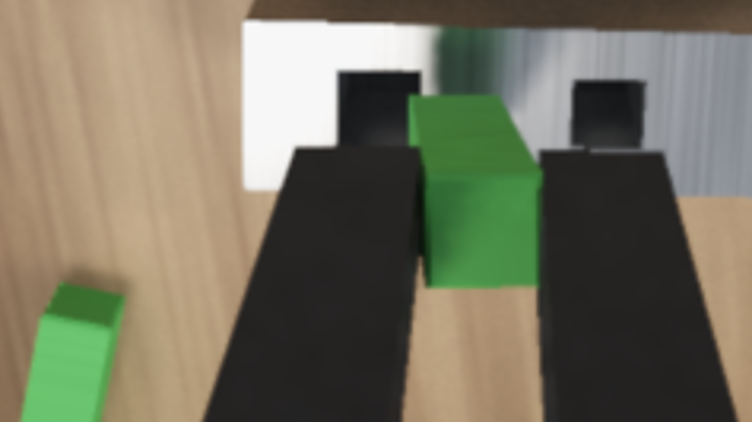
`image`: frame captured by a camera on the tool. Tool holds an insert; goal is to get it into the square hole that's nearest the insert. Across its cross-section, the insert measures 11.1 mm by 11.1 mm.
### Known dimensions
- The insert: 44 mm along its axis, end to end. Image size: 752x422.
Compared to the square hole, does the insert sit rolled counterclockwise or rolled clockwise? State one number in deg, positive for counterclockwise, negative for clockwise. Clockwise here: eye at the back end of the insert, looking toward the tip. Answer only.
0
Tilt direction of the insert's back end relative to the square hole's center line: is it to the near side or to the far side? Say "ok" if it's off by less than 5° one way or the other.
Near side
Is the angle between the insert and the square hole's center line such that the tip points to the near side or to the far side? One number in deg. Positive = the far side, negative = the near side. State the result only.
12
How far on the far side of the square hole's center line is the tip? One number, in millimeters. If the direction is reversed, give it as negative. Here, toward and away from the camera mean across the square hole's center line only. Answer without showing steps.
-1.5
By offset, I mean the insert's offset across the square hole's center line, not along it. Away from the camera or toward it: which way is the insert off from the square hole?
toward
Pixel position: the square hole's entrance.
[378, 109]
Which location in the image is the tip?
[453, 138]
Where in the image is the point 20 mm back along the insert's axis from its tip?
[465, 174]
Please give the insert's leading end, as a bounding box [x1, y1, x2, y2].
[412, 98, 494, 178]
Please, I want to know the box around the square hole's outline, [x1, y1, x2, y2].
[333, 67, 422, 150]
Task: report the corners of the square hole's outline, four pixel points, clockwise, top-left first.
[334, 67], [422, 69], [421, 150], [333, 149]
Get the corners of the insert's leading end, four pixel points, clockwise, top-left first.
[413, 98], [494, 98], [493, 177], [412, 178]
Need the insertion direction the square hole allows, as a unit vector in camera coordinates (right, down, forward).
[-0.04, -0.25, 0.97]
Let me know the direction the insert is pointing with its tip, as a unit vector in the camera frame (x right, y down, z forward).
[-0.12, -0.04, 0.99]
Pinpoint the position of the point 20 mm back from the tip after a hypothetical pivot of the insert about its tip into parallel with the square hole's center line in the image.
[451, 211]
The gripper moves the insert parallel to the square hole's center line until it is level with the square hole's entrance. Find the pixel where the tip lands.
[454, 105]
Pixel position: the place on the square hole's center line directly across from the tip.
[372, 142]
